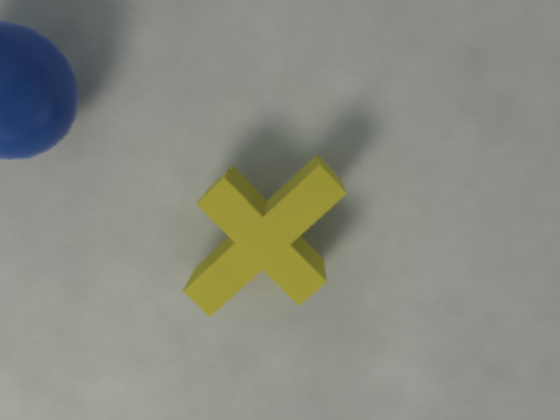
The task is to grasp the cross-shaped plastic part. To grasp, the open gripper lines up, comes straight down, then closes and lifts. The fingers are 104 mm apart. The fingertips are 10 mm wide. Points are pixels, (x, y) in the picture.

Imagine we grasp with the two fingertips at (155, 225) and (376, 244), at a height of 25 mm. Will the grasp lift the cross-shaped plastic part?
Yes
